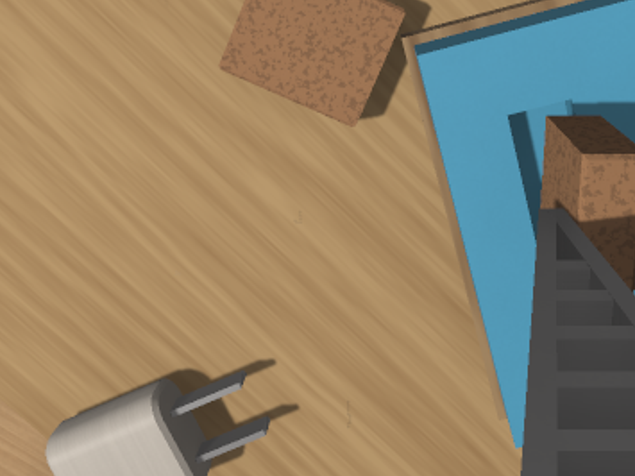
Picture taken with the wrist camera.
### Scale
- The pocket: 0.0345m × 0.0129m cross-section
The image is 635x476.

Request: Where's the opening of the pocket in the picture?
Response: (556, 187)

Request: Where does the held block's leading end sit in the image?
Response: (566, 195)

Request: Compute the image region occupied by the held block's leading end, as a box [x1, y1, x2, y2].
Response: [539, 118, 594, 267]

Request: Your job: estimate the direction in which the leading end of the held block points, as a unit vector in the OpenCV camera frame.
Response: [0.00, -0.27, 0.96]

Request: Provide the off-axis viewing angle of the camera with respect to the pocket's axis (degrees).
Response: 22.6°

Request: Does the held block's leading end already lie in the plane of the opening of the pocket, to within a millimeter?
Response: No

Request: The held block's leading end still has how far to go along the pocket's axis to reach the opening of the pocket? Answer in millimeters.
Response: 9.5 mm

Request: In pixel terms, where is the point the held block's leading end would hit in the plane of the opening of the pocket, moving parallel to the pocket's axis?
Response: (555, 179)

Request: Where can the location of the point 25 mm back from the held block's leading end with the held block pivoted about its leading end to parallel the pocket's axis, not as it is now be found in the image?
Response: (604, 246)

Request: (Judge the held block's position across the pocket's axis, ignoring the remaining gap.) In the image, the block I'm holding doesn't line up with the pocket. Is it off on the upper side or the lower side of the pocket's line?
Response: upper

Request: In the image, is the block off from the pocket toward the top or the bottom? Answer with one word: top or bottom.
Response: top

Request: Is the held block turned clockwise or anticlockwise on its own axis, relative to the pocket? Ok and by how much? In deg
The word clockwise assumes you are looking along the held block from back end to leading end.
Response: Clockwise, 14.8°

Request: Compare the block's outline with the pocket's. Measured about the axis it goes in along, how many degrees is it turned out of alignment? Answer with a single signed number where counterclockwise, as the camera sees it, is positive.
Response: -14.8 degrees

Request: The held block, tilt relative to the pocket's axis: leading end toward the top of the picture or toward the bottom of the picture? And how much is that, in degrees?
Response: 0.0°

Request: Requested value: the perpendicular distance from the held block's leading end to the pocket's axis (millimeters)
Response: 1.7 mm
